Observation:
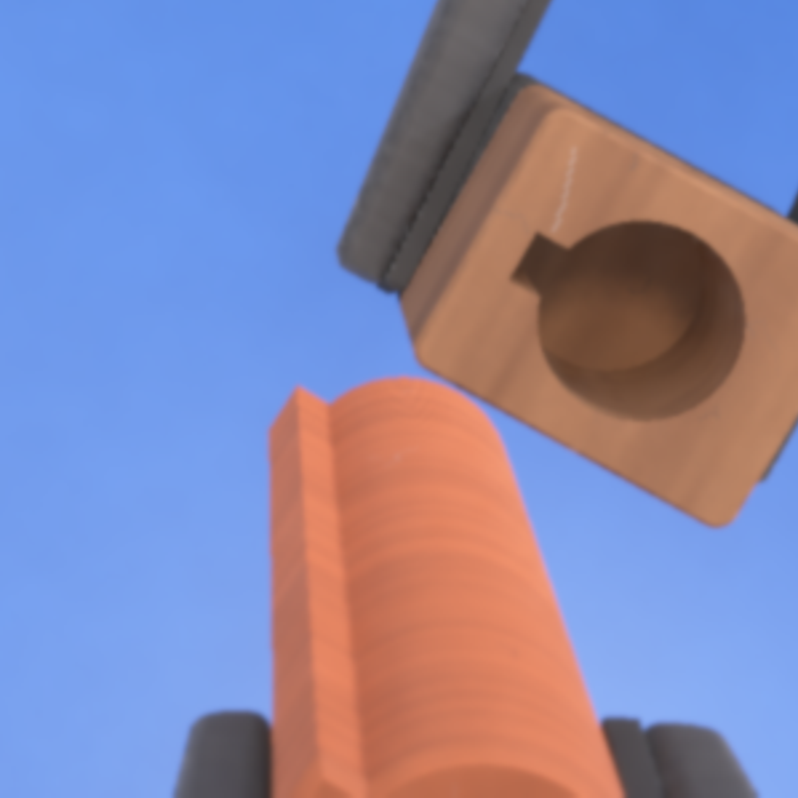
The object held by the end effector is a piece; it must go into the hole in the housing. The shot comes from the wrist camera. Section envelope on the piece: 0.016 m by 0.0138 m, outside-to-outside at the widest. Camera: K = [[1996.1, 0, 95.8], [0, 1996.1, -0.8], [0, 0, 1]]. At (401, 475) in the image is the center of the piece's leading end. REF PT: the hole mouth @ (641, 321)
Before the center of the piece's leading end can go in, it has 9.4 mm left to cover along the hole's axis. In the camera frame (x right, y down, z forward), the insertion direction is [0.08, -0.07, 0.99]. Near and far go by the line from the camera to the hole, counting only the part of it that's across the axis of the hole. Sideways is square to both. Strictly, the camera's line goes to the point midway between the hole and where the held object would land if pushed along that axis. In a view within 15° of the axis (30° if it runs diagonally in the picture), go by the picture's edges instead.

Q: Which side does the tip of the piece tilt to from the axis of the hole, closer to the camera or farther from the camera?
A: closer
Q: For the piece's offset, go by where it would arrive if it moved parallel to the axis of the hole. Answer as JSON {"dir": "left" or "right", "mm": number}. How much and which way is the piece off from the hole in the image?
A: {"dir": "left", "mm": 19}
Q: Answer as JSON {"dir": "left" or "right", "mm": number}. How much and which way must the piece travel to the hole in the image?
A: {"dir": "right", "mm": 19}
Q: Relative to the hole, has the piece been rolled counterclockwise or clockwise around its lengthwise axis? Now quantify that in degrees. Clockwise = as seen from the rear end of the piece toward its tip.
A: 2° clockwise
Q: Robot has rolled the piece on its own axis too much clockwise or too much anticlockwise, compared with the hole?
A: clockwise
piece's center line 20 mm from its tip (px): (427, 608)
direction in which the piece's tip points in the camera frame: [0.08, -0.14, 0.99]
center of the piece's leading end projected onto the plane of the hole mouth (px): (392, 433)
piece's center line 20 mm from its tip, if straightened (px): (426, 587)
